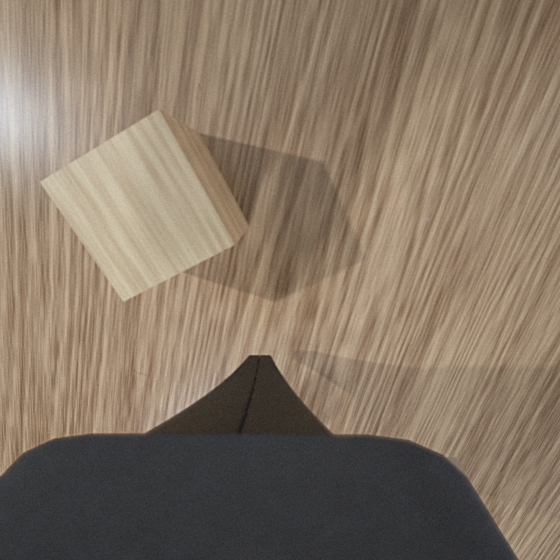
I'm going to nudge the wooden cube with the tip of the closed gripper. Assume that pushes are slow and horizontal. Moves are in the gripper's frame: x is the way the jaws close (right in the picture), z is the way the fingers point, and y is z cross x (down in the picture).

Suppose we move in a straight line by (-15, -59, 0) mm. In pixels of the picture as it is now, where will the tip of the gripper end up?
(211, 209)

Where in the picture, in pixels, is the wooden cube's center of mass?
(165, 208)

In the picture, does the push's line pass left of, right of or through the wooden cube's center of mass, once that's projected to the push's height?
Right of it

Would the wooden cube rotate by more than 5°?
Yes
